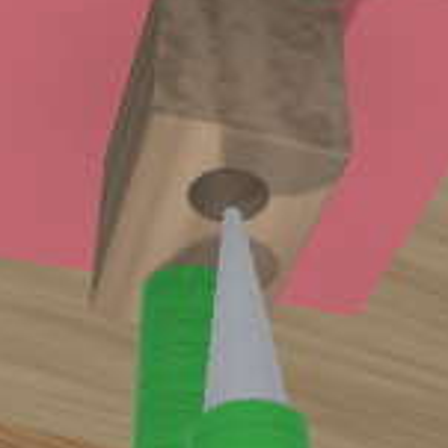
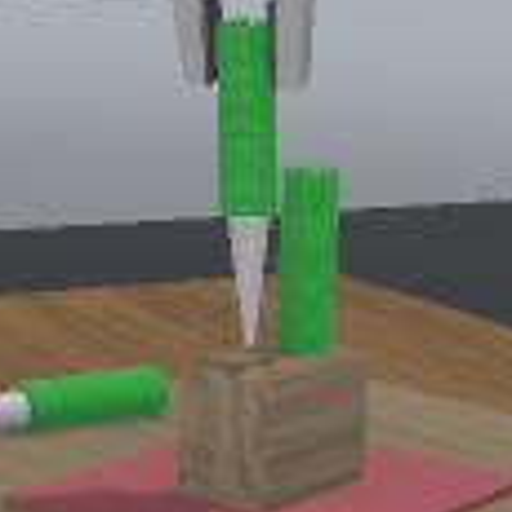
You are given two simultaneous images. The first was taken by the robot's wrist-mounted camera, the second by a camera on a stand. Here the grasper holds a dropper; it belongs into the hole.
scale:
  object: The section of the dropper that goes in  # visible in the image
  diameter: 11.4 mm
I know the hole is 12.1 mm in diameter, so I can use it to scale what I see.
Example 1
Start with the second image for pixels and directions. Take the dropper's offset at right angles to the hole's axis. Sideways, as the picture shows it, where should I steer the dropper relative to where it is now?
Further right
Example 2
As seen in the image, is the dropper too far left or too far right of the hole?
Too far left
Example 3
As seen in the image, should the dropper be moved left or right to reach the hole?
Right
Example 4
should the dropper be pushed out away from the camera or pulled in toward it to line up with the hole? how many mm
pushed out away from the camera, 2.3 mm
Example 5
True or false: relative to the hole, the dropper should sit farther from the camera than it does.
True
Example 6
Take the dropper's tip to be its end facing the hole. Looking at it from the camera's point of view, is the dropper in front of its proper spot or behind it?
front
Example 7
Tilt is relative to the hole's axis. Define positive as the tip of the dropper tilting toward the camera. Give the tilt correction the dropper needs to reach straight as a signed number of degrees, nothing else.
-2
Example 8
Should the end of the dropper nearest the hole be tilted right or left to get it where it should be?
left
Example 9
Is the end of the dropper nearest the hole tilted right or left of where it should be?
right
